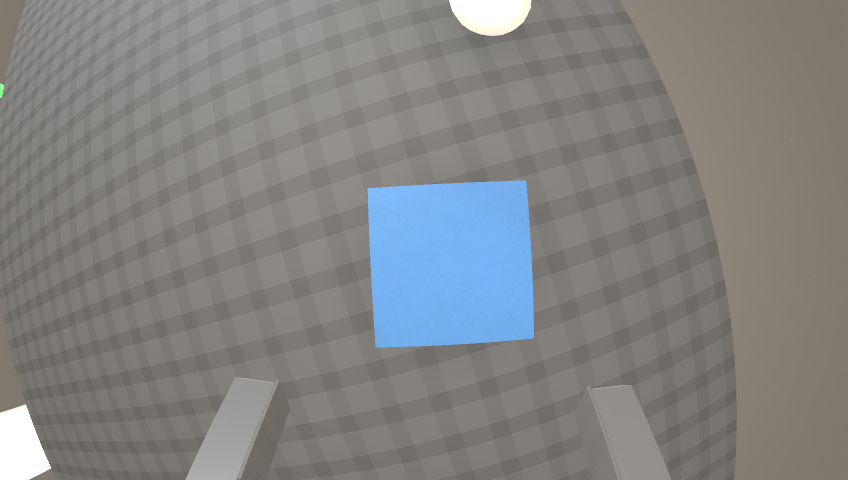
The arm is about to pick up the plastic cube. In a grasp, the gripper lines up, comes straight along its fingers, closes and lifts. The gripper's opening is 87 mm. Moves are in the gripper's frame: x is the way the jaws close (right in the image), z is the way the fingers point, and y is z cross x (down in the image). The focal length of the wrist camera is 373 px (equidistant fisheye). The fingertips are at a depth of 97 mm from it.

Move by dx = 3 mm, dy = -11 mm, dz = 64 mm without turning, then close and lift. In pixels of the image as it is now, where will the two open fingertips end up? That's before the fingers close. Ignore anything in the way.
(335, 255) and (547, 258)

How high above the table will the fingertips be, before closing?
40 mm

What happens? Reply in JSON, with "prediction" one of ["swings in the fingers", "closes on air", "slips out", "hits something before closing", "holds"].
{"prediction": "holds"}

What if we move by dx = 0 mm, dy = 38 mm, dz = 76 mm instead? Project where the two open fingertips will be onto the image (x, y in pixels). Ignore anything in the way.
(347, 328) and (519, 331)

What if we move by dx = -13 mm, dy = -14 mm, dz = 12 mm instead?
(247, 330) and (540, 341)

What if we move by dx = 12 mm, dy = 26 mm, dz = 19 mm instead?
(347, 404) and (578, 403)
